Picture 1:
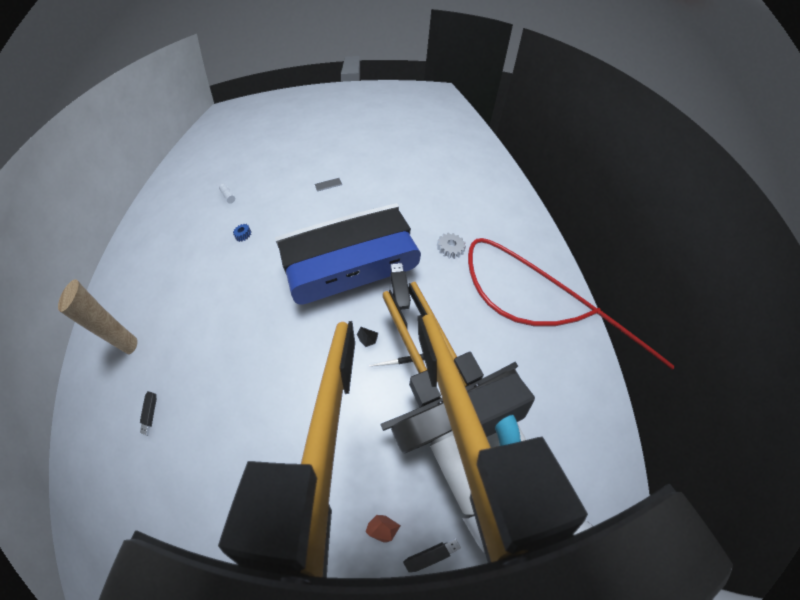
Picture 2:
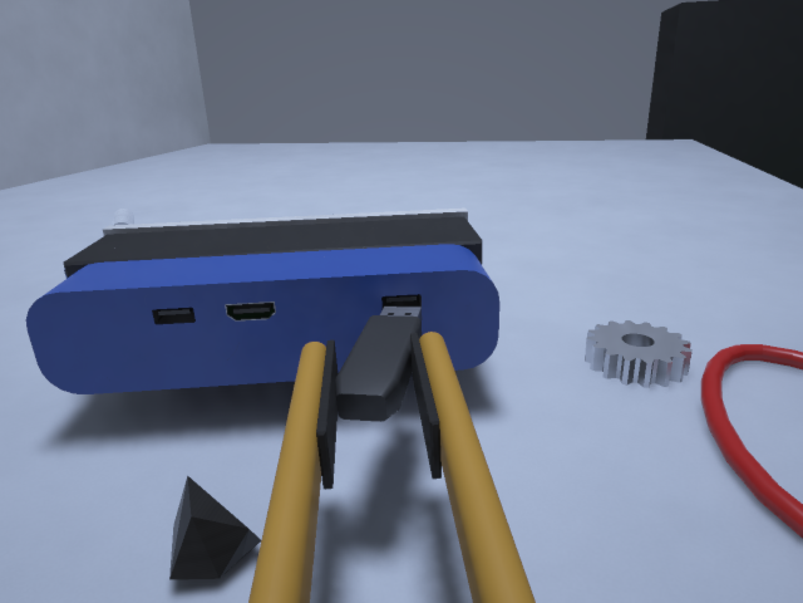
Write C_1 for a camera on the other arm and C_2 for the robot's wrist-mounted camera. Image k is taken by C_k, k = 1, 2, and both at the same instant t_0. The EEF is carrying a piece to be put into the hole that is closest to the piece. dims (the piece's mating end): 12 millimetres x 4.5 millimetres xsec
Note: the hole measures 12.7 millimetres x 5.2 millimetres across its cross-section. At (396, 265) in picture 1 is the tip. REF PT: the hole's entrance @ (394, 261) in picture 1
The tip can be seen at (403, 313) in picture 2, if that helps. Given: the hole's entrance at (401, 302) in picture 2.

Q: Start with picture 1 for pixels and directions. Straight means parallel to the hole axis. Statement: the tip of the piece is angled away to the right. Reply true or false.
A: true
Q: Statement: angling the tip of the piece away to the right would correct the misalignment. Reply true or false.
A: false
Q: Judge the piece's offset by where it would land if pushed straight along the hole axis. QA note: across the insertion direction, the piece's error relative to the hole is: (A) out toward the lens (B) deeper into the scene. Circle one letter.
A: B
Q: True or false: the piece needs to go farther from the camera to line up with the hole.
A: False
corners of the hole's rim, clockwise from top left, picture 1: (389, 261), (400, 258), (400, 261), (389, 264)
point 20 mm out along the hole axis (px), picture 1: (402, 274)
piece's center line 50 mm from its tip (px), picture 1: (403, 304)
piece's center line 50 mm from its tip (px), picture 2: (364, 400)
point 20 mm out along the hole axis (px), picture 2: (406, 328)
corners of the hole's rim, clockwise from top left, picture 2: (381, 296), (421, 294), (421, 309), (382, 311)
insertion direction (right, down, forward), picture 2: [-0.07, -0.37, 0.93]
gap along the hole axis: 4.1 mm
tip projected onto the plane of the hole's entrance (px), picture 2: (402, 308)
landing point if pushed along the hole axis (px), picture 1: (394, 262)
